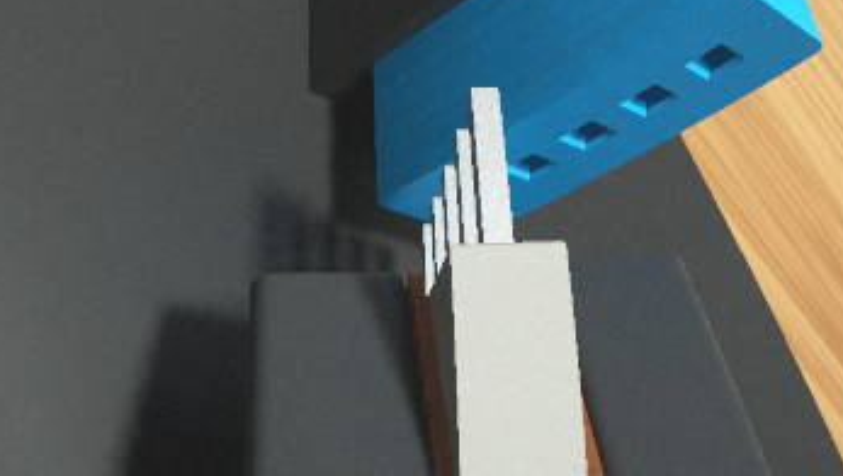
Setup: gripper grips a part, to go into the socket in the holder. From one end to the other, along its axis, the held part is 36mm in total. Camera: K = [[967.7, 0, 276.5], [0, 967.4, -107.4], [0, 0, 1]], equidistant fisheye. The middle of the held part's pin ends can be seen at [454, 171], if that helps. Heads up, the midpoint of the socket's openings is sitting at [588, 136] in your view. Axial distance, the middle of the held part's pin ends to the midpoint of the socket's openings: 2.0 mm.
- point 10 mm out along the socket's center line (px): [603, 224]
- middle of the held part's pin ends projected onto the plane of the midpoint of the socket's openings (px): [452, 154]
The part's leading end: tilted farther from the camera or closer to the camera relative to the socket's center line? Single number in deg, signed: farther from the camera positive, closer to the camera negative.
-2.7
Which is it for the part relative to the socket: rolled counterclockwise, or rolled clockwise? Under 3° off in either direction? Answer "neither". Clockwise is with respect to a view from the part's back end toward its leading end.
counterclockwise
